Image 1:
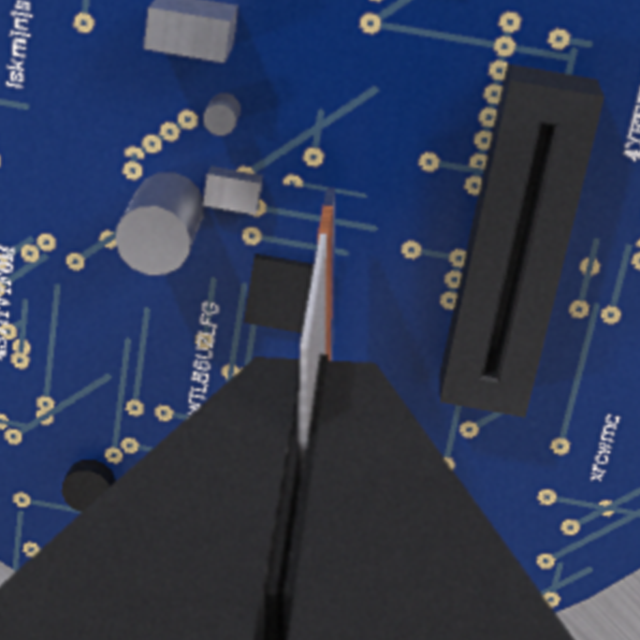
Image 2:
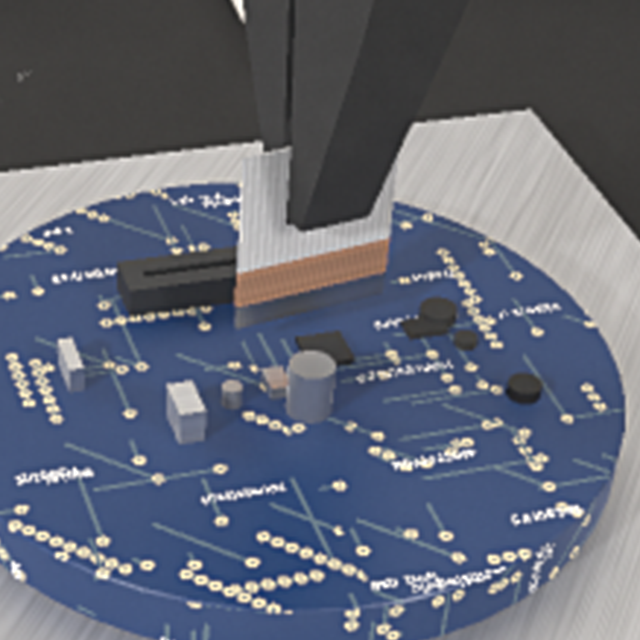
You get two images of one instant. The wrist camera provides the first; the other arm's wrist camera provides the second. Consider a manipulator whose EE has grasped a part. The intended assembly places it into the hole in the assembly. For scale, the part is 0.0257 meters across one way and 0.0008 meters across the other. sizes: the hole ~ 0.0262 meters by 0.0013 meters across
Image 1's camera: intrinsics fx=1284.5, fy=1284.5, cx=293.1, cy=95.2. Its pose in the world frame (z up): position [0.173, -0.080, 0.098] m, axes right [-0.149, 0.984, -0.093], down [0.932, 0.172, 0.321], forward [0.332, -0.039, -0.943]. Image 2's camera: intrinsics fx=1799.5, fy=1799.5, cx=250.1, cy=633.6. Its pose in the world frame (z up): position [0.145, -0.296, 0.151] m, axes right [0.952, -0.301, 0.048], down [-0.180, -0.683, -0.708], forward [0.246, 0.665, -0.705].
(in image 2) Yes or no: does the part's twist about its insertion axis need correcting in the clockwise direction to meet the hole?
Yes
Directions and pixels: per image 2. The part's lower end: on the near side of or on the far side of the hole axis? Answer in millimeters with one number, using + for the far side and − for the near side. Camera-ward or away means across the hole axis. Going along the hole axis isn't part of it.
-12
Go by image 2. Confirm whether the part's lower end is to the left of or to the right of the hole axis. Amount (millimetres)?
right, 14 mm
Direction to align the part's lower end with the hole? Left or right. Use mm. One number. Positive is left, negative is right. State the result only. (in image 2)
+14
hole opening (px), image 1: [518, 256]
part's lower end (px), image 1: [329, 313]
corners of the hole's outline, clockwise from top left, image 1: [541, 124], [556, 126], [496, 379], [483, 377]
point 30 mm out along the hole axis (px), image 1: [548, 443]
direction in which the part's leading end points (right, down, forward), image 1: [0.09, -0.32, 0.94]
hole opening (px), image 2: [223, 262]
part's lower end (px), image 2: [309, 309]
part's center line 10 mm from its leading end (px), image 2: [314, 254]
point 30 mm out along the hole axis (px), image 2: [231, 90]
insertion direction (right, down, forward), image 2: [-0.05, 0.71, 0.71]
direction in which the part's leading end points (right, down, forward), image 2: [-0.05, 0.71, 0.71]
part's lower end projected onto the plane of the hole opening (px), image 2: [309, 311]
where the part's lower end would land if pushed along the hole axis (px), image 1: [329, 311]
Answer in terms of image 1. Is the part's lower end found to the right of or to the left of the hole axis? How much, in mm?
left, 18 mm
